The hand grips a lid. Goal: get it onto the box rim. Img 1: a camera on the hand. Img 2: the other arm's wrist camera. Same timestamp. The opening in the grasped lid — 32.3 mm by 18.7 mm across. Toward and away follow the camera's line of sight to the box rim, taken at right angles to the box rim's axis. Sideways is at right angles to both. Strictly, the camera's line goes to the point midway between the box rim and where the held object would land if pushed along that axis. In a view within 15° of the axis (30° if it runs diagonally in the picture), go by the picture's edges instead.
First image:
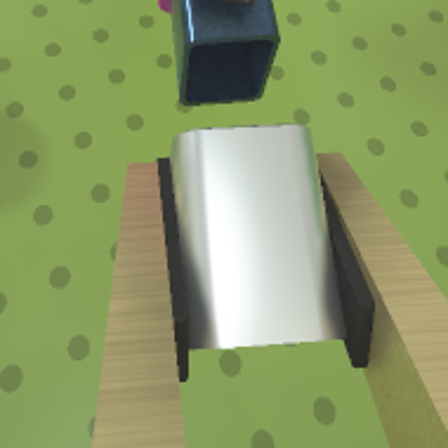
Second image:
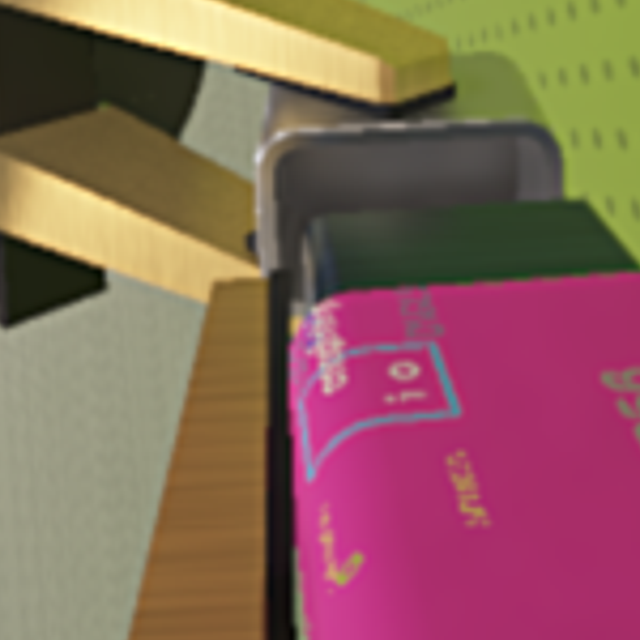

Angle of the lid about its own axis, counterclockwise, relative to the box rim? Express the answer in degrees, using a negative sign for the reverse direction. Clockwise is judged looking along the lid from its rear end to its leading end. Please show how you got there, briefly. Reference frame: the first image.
Across its leading end, its midline runs from (168, 155) to (293, 148)
Matched to the box rim, that would run from (168, 155) to (294, 148)
So it's rolled about 1° clockwise
Answer: -1
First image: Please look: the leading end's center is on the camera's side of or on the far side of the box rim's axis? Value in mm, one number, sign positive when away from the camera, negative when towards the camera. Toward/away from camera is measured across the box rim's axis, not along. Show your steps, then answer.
The first image: leading end at (231, 151), box rim at (226, 73)
The second image: leading end at (412, 219), box rim at (454, 290)
Let g be the gap along the axis, d the offset away from the first image's camera, and s the offset to the right in the first image
s ≈ -1.1 mm
In the first image it looks 13.7 mm out along the axis: 0.92 g + 0.39 d = 13.7
In the second image it looks -1.2 mm across the axis (right is positive): 0.87 d - 0.5 s = -1.2
Solving: g = 15.7 mm, d = -2.0 mm
Answer: -2.0
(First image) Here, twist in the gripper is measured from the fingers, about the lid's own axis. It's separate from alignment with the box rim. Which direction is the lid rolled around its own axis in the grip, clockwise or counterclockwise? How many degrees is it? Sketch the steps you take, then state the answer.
Across its leading end, its midline runs from (168, 155) to (293, 148)
Square in the fingers, that would run from (168, 155) to (293, 148)
So it's rolled about 0°
Answer: 0 degrees
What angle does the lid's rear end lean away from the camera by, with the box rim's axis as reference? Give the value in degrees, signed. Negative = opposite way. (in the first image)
+5
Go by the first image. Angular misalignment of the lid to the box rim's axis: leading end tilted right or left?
Right
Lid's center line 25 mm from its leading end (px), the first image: (249, 313)
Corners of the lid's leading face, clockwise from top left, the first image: (174, 129), (317, 121), (275, 169), (164, 175)
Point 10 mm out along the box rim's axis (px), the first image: (233, 123)
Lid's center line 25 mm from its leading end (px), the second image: (400, 145)
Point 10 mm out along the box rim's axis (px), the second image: (437, 250)
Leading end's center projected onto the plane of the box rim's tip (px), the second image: (436, 278)
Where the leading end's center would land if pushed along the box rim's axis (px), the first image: (220, 70)
